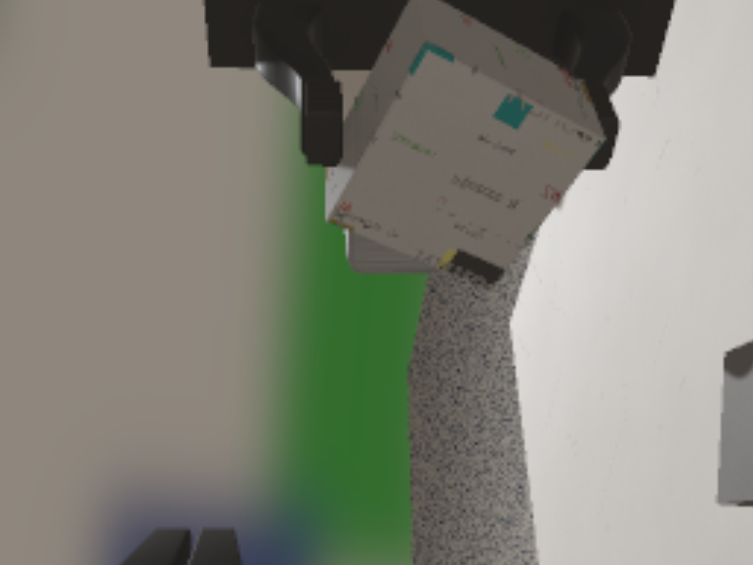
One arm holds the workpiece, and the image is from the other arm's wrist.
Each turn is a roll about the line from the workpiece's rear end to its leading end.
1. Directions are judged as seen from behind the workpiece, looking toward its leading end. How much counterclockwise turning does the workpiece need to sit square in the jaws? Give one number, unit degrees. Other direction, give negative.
-26
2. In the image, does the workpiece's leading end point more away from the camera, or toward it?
Toward
